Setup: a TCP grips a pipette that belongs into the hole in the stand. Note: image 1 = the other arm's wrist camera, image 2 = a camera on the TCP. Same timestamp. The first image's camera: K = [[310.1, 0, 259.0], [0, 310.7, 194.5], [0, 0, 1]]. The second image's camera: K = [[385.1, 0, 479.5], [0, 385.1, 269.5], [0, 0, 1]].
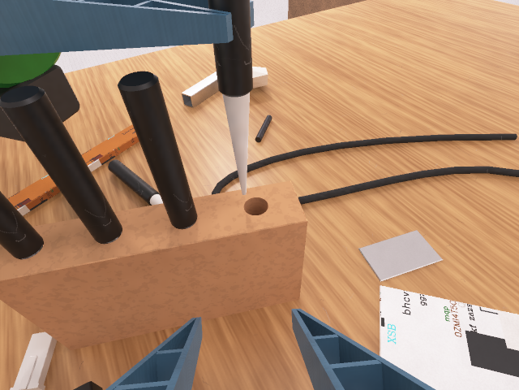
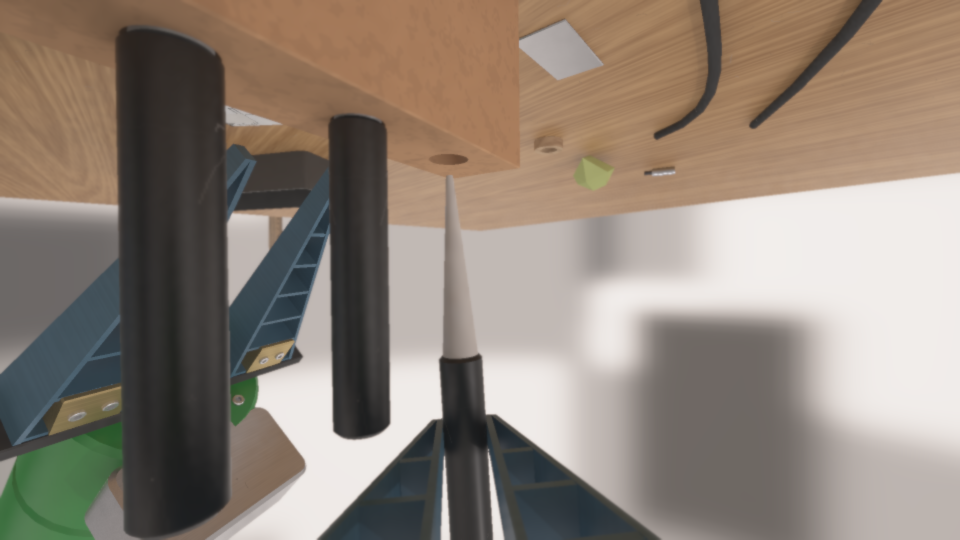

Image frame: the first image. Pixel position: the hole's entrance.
[255, 206]
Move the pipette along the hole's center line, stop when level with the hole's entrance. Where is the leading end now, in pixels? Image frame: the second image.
[449, 153]
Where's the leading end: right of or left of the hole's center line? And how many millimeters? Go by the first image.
4.7 mm left
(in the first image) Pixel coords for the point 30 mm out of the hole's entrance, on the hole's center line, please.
[251, 153]
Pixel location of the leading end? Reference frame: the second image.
[449, 175]
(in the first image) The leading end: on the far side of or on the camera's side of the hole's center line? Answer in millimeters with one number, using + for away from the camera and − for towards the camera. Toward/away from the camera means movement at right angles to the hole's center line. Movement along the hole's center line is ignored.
2.8
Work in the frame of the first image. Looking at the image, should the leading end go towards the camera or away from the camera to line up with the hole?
towards
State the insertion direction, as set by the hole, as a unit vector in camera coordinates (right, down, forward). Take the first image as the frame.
[0.04, 0.70, 0.71]
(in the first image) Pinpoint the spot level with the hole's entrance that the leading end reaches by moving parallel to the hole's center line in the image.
[245, 202]
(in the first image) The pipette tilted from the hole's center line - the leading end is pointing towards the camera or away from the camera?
towards
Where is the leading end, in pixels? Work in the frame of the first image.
[244, 193]
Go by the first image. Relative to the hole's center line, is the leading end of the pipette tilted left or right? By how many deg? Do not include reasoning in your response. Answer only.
1 deg left
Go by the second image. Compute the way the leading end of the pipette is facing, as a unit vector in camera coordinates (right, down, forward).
[-0.06, -1.00, -0.01]
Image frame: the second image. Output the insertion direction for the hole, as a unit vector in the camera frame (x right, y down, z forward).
[-0.01, -1.00, -0.01]
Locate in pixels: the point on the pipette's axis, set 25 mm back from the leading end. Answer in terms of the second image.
[455, 270]
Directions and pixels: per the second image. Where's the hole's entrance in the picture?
[448, 159]
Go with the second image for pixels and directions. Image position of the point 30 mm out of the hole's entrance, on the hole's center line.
[449, 267]
